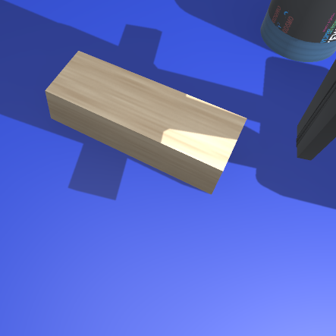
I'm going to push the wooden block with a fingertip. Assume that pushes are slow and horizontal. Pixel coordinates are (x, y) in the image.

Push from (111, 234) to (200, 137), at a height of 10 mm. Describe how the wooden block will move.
It slides, and turns counterclockwise by about 30° (seen from above).
